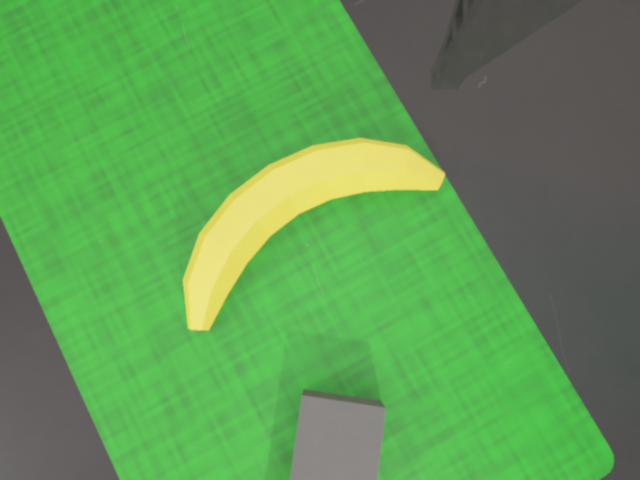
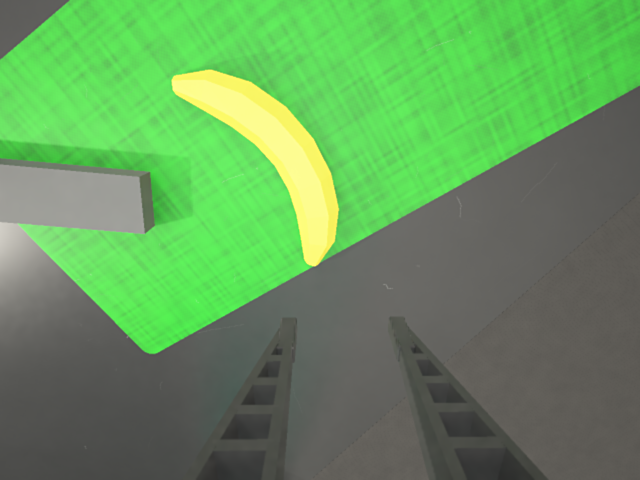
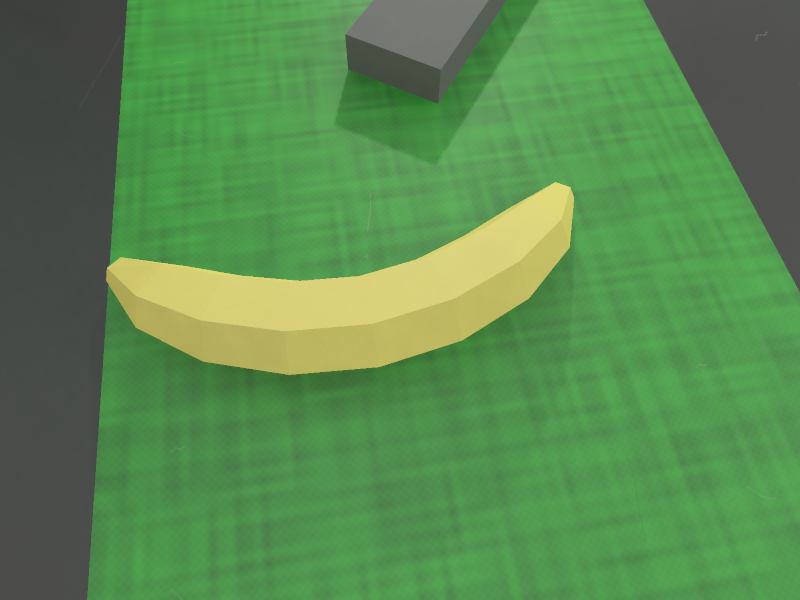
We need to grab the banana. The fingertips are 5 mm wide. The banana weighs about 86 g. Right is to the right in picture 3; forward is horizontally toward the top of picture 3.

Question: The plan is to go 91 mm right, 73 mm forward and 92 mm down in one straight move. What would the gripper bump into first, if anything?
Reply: Nothing
